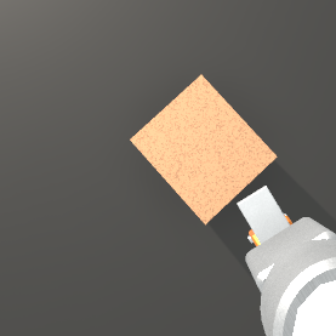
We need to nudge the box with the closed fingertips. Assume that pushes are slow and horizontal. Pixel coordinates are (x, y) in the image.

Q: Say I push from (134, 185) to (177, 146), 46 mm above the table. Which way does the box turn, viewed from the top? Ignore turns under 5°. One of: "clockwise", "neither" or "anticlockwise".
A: clockwise
